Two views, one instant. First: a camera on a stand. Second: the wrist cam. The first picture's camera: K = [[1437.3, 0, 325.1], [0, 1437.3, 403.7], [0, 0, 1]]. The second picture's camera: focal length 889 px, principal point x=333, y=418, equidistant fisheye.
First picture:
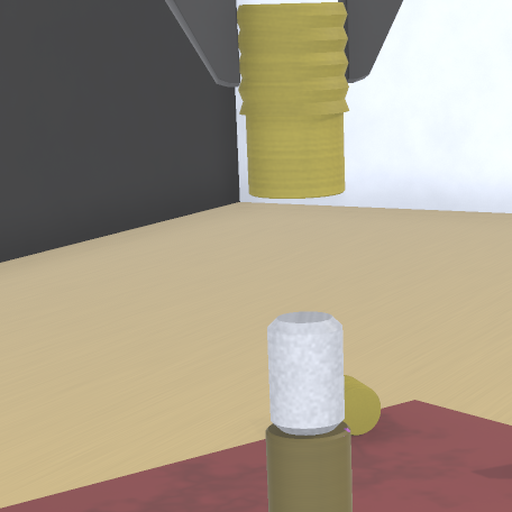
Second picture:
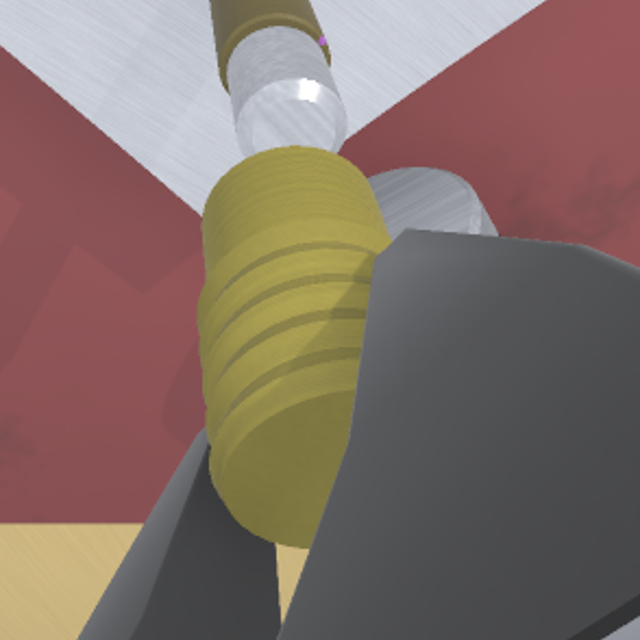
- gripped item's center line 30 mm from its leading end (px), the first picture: x=291, y=37
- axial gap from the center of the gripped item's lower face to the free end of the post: 24 mm
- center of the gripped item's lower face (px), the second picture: x=289, y=220
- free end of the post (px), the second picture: x=294, y=135
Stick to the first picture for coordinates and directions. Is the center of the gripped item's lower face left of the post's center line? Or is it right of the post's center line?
left
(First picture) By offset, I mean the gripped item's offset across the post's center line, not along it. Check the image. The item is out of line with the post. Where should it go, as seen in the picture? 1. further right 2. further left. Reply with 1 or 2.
1
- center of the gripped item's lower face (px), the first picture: x=296, y=192
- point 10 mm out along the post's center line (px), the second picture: x=304, y=173
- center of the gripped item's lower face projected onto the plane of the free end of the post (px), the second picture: x=266, y=118
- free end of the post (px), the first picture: x=304, y=317
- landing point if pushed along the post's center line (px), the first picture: x=300, y=312
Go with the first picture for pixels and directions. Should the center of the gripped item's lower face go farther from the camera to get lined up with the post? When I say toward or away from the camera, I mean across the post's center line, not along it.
no
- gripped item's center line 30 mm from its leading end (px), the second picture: x=334, y=420
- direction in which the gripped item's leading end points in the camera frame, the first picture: [0.03, 0.96, 0.27]
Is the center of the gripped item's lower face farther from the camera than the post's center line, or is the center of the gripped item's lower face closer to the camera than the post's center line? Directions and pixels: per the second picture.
closer
